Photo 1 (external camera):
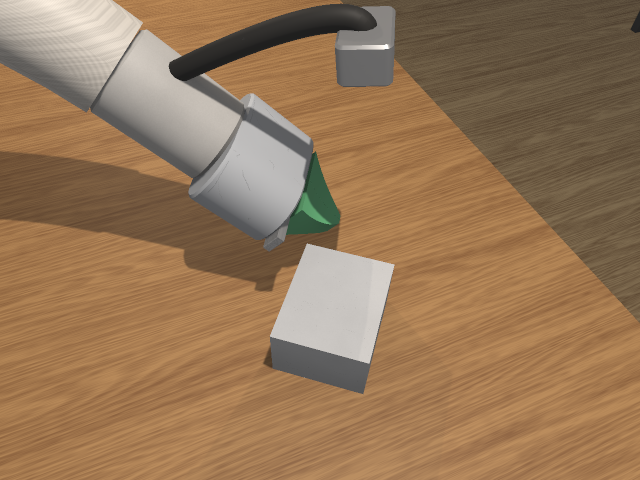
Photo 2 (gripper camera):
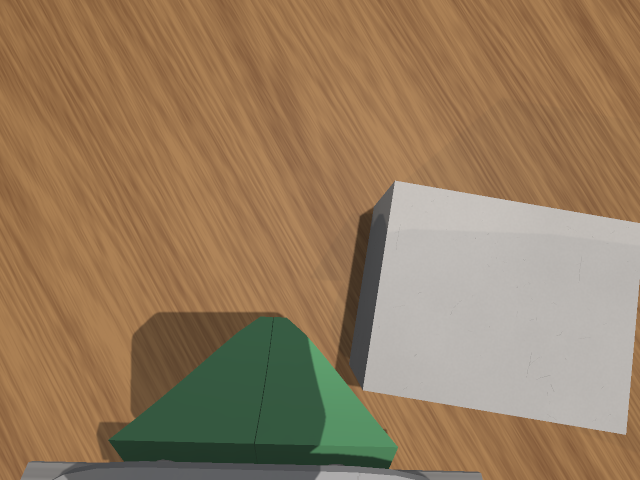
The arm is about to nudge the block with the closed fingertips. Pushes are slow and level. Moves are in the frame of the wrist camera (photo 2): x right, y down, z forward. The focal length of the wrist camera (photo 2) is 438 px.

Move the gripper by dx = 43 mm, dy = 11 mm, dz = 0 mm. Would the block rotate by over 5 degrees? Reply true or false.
true
